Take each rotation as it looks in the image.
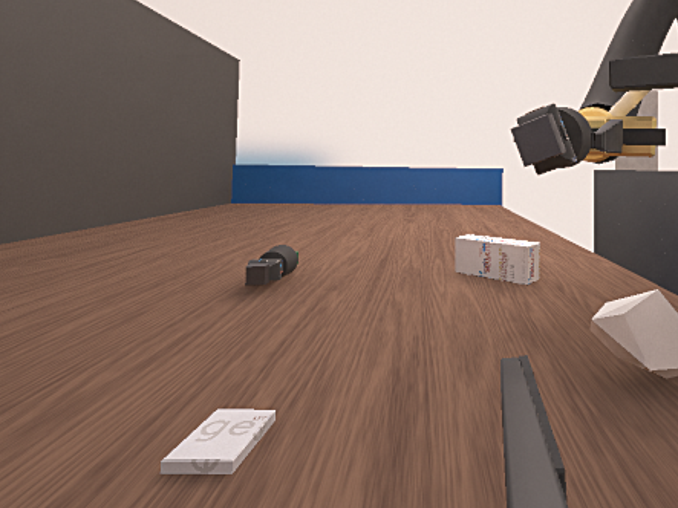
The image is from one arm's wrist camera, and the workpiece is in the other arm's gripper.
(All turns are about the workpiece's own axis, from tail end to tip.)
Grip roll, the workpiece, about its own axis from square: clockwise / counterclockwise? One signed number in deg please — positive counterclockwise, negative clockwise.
+22
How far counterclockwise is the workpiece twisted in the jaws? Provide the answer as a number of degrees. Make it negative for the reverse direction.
+22
